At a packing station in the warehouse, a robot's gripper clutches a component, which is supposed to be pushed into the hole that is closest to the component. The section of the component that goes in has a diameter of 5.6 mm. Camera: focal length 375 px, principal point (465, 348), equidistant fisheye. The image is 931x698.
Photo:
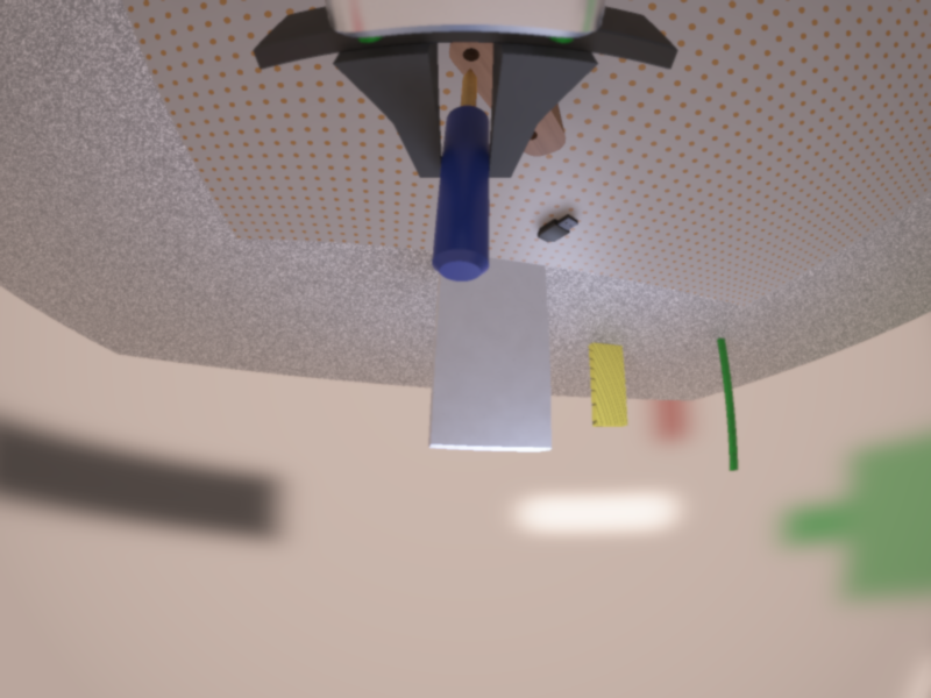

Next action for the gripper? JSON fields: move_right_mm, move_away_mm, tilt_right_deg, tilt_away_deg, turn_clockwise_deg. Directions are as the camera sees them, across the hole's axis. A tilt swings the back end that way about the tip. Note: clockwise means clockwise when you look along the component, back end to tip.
{"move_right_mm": 0.0, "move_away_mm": 0.1, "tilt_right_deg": 0, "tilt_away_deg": 0, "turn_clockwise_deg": 0}
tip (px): (470, 69)
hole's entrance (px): (471, 54)
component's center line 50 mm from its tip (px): (466, 147)
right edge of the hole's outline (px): (479, 55)
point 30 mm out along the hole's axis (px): (469, 90)
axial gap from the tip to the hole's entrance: 13.3 mm
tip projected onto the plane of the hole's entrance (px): (471, 54)
